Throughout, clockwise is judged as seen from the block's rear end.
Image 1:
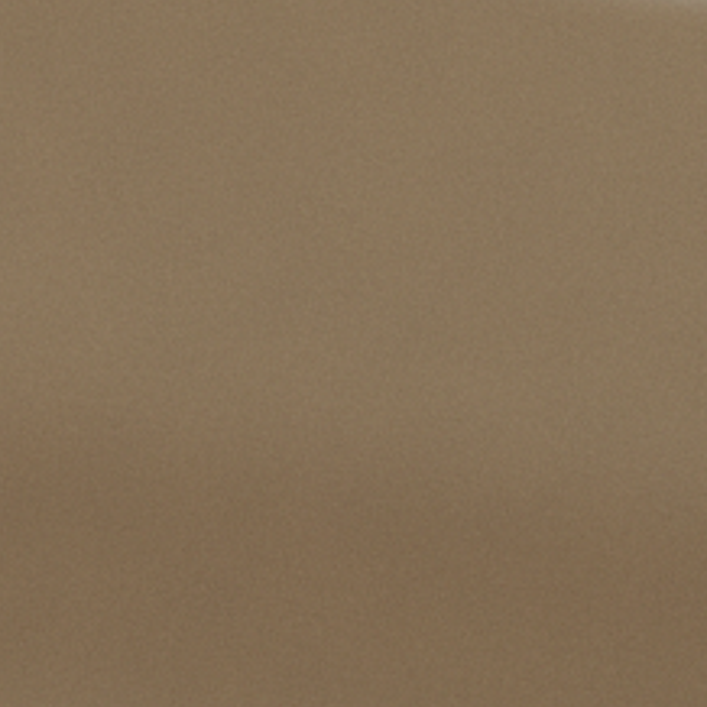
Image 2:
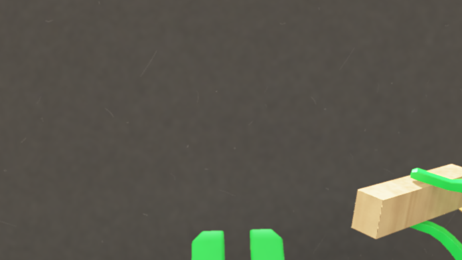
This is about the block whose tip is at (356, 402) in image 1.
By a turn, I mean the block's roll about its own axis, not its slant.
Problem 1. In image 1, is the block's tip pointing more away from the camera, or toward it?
Away
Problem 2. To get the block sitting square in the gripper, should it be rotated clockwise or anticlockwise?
Anticlockwise
